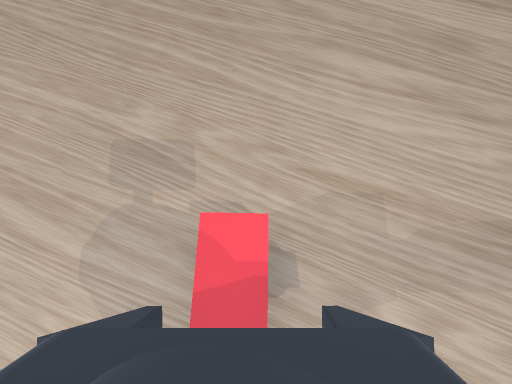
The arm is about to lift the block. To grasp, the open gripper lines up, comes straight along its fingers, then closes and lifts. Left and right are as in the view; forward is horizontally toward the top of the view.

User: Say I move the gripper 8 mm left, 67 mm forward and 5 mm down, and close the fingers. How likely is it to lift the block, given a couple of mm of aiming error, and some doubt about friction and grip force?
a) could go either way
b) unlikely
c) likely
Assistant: b

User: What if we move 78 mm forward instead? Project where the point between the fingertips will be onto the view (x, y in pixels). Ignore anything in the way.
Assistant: (243, 176)

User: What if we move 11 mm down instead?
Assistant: (243, 315)

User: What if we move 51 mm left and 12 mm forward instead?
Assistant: (146, 292)

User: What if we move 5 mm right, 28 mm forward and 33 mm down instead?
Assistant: (252, 268)
